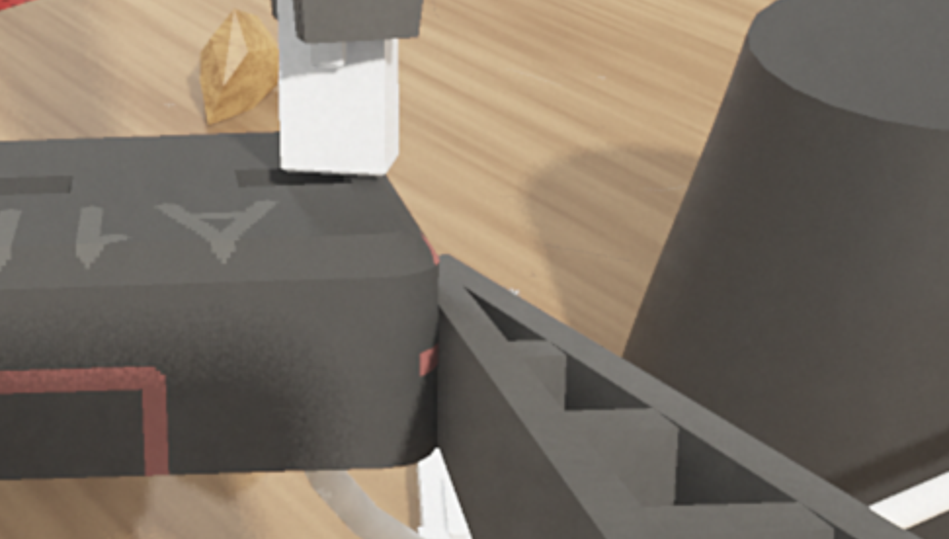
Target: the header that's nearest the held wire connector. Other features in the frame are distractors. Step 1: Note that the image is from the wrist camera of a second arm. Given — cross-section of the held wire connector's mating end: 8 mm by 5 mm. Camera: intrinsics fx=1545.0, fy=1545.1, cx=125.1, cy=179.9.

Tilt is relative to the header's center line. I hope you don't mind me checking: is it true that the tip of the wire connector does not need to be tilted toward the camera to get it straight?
No
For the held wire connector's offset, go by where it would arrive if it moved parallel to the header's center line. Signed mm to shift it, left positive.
4 mm
